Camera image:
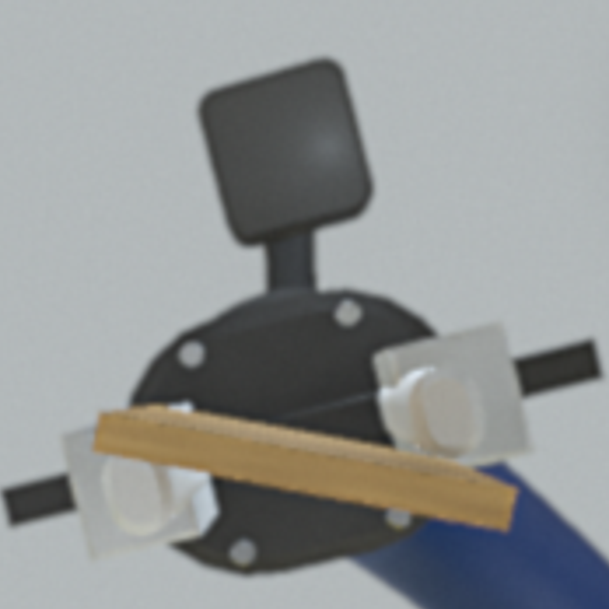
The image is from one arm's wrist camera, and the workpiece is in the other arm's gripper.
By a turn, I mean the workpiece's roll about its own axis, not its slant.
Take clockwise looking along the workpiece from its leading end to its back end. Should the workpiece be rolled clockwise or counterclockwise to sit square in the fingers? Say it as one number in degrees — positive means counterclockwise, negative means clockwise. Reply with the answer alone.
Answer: 25
